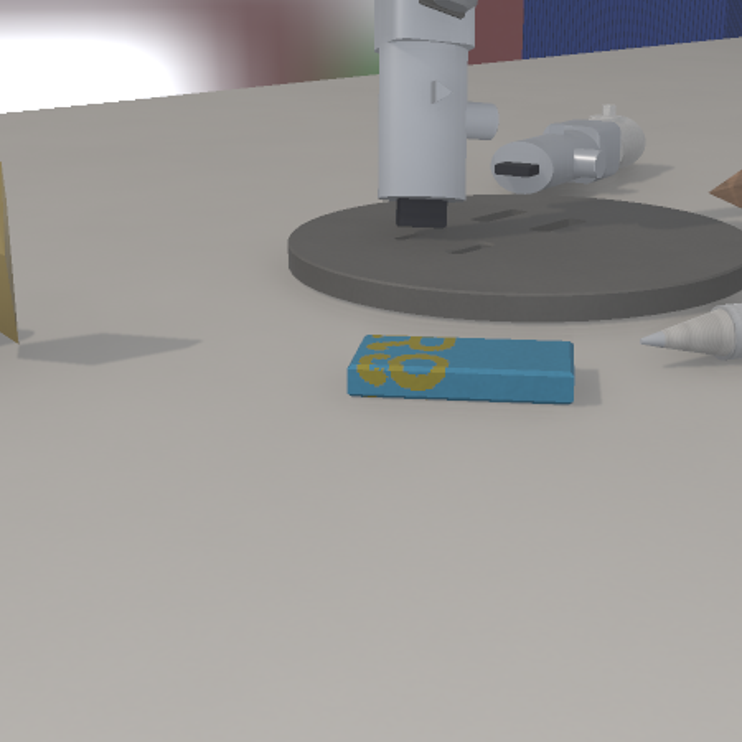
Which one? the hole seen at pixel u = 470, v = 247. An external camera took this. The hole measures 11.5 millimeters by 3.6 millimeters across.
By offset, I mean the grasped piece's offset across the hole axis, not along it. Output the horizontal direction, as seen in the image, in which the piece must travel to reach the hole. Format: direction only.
right
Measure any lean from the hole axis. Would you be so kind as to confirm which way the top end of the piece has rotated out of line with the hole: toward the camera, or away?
Away
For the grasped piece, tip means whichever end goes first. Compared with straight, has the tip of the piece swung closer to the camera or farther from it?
closer
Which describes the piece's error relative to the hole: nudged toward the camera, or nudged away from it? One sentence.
It's nudged away from the camera.
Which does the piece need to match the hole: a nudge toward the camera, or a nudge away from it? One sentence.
It needs a nudge toward the camera.
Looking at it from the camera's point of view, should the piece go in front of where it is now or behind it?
front
